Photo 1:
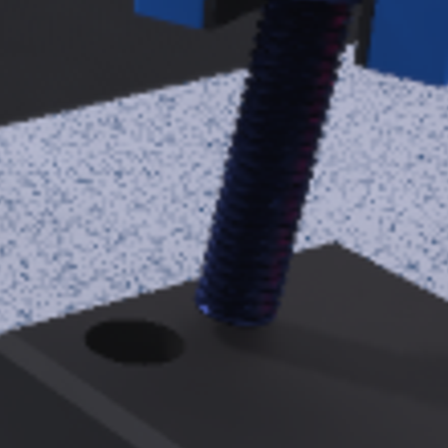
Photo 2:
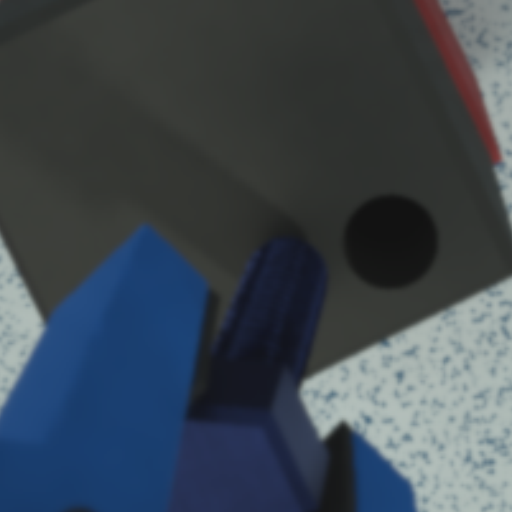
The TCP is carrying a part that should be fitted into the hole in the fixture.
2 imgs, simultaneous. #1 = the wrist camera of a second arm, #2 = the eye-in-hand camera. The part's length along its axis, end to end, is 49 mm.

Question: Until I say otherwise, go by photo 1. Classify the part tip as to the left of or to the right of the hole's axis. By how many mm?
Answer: right, 11 mm
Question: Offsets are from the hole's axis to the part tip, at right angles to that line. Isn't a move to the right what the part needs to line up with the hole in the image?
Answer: No
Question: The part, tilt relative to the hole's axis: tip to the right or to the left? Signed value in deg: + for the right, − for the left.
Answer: -5
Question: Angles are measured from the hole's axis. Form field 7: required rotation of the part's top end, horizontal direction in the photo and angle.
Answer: Left, 5°
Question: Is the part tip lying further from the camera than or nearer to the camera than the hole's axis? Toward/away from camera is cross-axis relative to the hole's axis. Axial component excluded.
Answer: further
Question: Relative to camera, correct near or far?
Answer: Near
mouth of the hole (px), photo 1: [135, 341]
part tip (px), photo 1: [234, 308]
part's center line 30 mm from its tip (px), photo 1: [295, 59]
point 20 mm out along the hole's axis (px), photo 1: [153, 176]
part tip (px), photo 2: [287, 276]
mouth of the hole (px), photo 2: [390, 242]
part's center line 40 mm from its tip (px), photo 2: [227, 450]
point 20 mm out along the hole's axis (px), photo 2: [395, 315]
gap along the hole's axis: 2 mm
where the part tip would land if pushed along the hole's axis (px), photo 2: [288, 267]
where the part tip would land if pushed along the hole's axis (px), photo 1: [232, 327]
